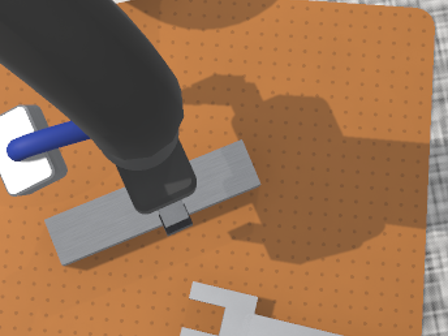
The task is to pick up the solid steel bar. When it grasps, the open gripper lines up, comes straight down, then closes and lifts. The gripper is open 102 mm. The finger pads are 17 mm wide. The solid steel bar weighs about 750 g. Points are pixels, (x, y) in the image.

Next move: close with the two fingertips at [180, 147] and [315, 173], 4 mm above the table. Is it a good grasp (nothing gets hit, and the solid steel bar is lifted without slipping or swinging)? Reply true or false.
false
